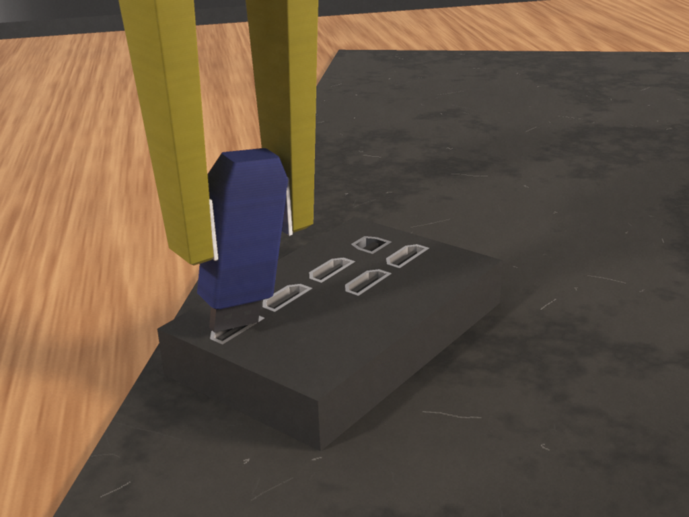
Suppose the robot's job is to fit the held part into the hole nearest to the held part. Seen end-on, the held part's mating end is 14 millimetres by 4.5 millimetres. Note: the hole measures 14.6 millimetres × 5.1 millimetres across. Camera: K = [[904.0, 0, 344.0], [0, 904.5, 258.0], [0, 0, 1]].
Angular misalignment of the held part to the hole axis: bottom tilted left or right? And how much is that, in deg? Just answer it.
10° left
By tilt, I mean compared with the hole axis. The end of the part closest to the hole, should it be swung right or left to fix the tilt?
It should be swung right.
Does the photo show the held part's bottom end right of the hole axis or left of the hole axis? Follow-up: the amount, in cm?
0.1 cm left
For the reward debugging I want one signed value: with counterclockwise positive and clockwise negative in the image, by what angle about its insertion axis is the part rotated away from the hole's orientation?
-16°
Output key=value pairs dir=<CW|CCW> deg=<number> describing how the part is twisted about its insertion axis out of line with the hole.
dir=CW deg=16
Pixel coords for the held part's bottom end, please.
[232, 324]
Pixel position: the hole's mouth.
[234, 327]
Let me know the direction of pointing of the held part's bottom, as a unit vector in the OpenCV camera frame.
[-0.15, 0.89, 0.44]
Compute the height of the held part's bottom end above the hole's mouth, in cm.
0.1
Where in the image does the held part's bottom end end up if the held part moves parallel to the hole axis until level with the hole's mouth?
[232, 328]
